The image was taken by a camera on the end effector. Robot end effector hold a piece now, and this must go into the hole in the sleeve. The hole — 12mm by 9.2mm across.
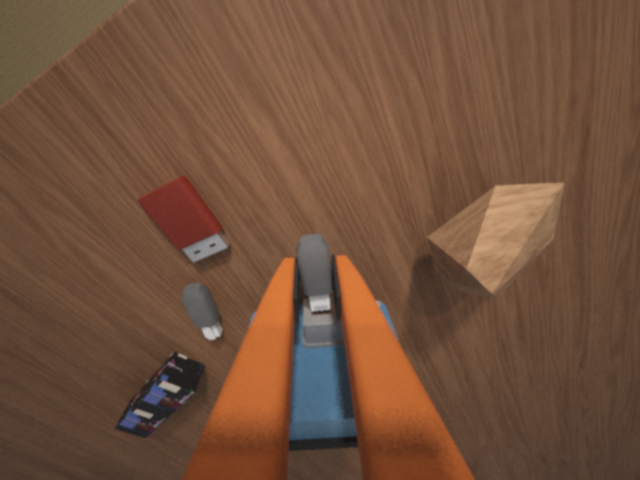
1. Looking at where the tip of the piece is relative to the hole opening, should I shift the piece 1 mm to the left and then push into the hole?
No. That move goes the wrong way. Tilt the piece's rear end 2.5 deg to the right, pivoting on its tip. Move the piece 1 mm to the right. Then slide it straight in.

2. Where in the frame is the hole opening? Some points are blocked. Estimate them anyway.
(322, 309)

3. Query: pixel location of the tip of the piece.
(320, 306)

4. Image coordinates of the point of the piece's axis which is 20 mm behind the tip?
(317, 281)

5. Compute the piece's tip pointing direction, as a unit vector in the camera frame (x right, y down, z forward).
[0.13, 0.86, 0.49]

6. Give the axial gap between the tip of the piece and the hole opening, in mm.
2

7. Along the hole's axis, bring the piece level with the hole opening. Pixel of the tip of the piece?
(321, 309)
